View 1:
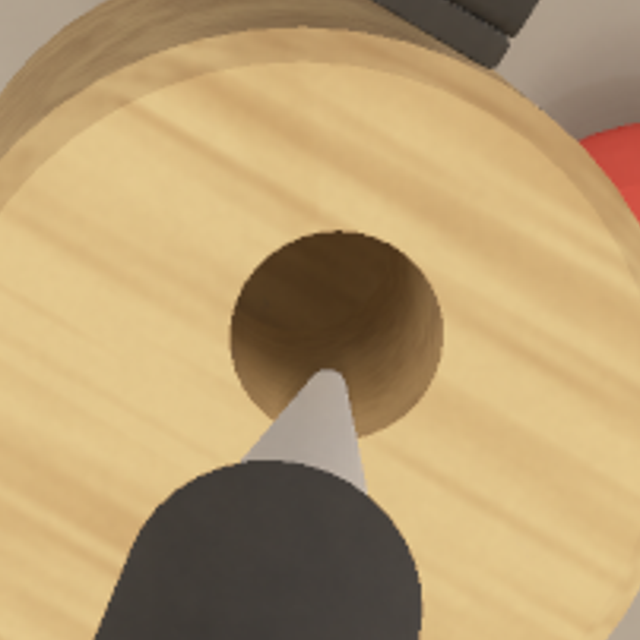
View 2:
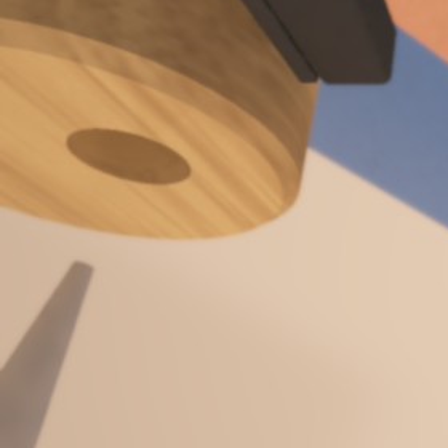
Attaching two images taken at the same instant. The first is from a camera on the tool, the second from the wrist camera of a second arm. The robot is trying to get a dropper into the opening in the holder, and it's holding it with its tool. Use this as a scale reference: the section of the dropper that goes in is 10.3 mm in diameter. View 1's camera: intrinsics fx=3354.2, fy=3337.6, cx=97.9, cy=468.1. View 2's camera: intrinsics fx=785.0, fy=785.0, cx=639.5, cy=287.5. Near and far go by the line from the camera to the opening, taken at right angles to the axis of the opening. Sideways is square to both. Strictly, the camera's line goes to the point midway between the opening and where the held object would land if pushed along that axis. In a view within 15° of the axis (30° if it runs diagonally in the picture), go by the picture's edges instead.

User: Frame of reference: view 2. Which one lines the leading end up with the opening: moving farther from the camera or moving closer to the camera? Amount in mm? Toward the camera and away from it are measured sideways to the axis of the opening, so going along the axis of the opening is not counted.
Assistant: Farther, 0.3 mm
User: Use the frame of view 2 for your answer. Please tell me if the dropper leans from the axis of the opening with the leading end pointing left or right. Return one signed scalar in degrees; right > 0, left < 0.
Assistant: 8
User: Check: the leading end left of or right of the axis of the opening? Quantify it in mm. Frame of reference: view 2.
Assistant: Left, 1.5 mm
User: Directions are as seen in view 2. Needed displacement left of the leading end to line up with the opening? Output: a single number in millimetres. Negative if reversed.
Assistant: -1.5
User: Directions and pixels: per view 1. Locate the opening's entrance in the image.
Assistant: (336, 336)
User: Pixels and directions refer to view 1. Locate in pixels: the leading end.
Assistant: (327, 387)
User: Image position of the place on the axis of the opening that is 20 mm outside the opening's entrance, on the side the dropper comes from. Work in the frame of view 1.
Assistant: (362, 400)
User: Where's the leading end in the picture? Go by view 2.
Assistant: (83, 265)
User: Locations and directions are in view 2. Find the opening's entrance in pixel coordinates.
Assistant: (130, 158)
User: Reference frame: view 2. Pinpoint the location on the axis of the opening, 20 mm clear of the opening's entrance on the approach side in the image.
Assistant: (87, 314)
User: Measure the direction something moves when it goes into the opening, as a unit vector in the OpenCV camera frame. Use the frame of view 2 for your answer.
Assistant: [0.00, -0.93, 0.37]
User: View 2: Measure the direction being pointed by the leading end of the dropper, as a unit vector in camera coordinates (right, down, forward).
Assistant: [0.12, -0.89, 0.44]
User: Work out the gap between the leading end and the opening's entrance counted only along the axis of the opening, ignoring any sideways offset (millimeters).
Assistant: 14.5 mm
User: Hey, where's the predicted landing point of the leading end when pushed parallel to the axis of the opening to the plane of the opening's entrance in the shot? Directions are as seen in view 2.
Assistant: (116, 153)
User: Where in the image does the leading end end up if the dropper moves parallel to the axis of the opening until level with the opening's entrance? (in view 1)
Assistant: (311, 341)
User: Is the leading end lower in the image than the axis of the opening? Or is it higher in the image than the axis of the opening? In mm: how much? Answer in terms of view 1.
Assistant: Lower, 0.3 mm
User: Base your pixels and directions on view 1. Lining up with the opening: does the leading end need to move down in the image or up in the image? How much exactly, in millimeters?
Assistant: Up, 0.3 mm
